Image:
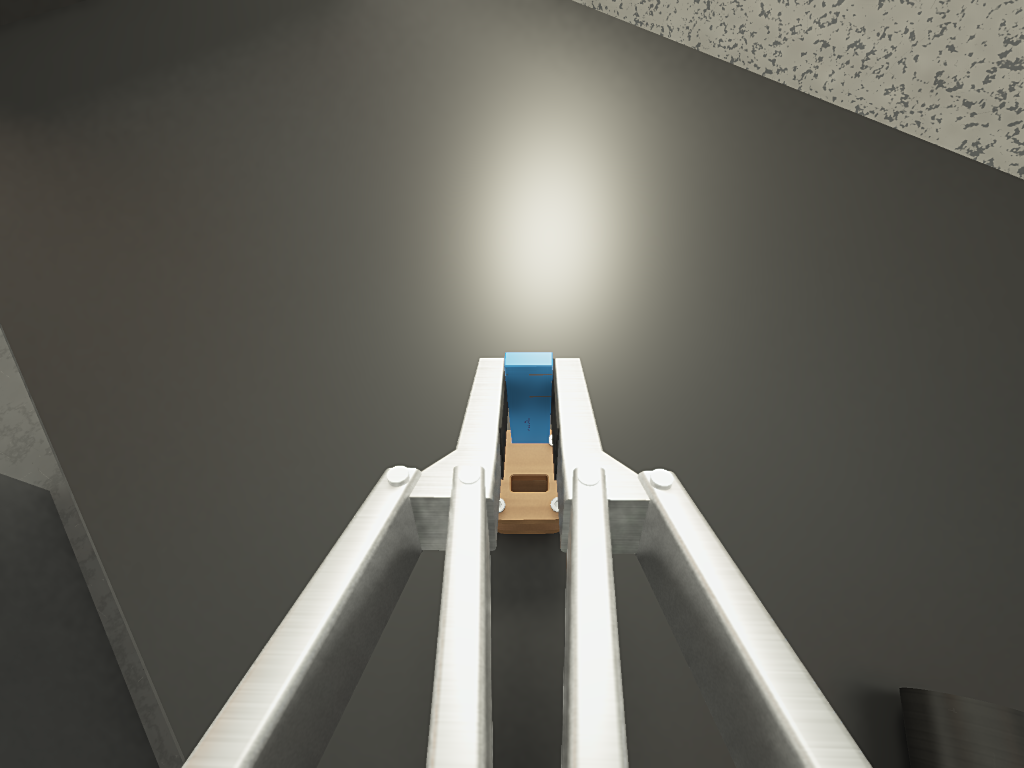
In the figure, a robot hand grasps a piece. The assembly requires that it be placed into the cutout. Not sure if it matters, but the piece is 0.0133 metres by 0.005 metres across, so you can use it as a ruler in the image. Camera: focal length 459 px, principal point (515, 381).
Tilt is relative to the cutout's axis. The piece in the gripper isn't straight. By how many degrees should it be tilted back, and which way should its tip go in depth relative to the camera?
4°, tip away from the camera
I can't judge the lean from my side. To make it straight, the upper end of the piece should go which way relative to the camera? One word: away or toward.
toward
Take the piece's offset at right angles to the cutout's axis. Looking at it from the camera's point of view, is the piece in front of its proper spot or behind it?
behind
